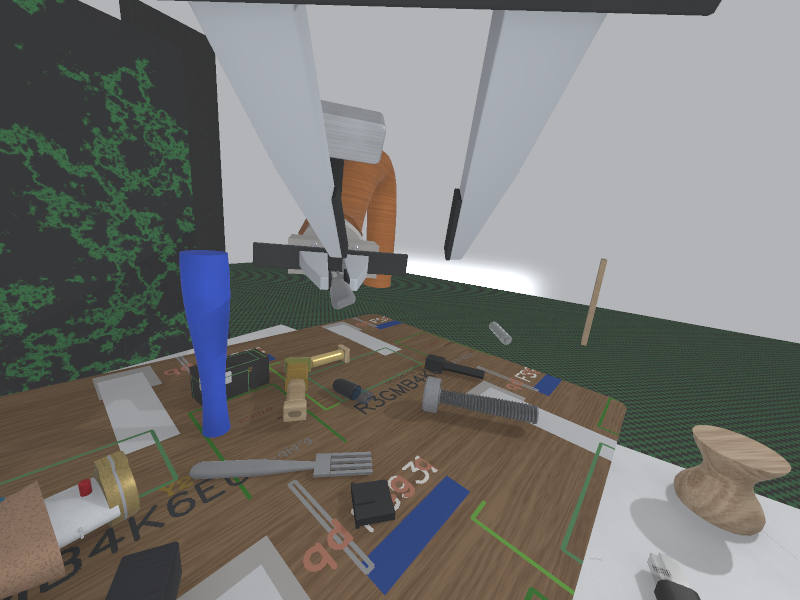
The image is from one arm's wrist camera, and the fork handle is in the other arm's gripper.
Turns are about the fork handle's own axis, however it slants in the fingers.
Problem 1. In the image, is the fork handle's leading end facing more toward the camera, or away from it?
Toward
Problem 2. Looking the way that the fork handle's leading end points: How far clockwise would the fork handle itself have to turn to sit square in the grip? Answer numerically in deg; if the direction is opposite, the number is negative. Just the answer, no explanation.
-24.9
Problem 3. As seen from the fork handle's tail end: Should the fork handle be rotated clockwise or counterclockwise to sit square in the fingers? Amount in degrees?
Counterclockwise, 24.9°
